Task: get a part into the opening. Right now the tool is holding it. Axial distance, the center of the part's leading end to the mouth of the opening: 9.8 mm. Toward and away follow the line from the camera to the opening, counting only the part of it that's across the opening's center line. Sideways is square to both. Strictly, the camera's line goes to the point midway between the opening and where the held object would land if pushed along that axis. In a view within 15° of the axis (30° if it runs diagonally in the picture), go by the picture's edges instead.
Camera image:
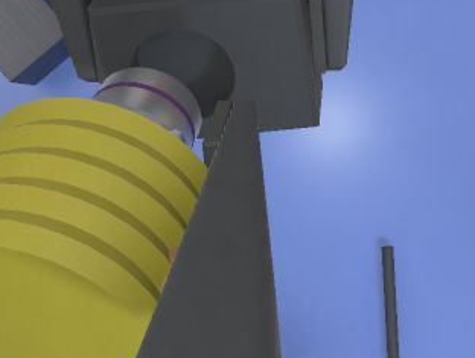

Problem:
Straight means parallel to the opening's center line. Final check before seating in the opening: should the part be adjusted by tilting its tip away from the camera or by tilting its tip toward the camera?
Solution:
It should be adjusted by tilting its tip 13° away from the camera.
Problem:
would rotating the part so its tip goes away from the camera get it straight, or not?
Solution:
yes
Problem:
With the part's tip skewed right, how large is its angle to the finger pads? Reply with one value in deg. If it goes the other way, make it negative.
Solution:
10
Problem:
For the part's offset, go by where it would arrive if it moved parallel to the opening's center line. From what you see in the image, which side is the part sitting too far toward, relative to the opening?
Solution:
The left
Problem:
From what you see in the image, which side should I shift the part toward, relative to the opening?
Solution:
The right
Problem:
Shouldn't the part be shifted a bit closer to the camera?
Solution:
Yes
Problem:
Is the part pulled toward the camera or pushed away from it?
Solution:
pushed
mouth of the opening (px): [182, 76]
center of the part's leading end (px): [151, 107]
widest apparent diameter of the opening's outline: 107 px
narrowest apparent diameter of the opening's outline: 91 px
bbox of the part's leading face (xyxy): [103, 67, 200, 144]
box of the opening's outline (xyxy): [129, 28, 235, 121]
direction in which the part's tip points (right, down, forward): [0.13, -0.57, 0.81]
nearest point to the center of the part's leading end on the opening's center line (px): [171, 104]
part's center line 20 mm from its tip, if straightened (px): [122, 177]
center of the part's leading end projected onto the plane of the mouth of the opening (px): [163, 78]
